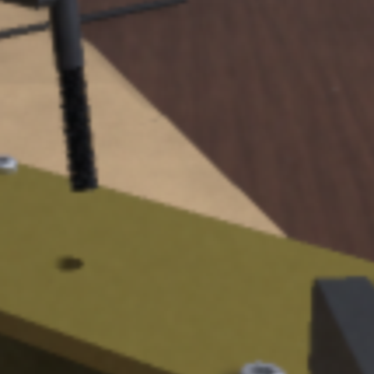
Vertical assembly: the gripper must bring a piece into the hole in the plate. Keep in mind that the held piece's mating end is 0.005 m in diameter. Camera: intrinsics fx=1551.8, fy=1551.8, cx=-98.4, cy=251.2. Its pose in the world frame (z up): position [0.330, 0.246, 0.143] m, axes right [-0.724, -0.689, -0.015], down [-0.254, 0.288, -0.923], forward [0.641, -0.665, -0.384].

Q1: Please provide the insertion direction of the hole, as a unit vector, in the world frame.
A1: [0.00, 0.00, -1.00]
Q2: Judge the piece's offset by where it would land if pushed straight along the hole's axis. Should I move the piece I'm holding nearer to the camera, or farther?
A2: I should move it farther.
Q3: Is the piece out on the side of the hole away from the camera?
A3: No
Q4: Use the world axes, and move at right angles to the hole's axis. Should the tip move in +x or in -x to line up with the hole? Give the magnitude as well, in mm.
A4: +x, 4.5 mm
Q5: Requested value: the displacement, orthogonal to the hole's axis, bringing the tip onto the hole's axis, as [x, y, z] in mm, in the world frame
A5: [4.5, -1.5, 0.0]
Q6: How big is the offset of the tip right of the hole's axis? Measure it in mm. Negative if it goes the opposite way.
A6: 2.7
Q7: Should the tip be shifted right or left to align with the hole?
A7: left
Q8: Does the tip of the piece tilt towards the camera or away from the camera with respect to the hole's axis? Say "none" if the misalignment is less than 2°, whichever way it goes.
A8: towards
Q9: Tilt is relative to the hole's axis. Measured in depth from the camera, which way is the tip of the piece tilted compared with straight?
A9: Toward the camera
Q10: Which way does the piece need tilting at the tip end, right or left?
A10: Left
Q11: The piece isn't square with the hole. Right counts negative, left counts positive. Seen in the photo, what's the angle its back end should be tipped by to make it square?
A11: -8°
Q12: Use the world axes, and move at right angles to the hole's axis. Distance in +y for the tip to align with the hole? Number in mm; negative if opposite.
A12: -1.5
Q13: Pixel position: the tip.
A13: (84, 189)
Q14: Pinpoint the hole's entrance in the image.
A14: (66, 263)
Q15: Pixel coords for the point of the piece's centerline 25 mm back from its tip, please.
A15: (66, 36)
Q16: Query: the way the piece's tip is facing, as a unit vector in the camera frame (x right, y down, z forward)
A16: [0.14, 0.97, 0.18]
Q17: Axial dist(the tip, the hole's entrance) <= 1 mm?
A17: no
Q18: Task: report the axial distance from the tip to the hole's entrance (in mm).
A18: 14.9 mm
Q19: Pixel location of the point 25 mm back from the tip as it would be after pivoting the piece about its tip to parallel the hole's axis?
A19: (89, 39)
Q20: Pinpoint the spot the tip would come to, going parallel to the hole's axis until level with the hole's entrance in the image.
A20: (81, 273)
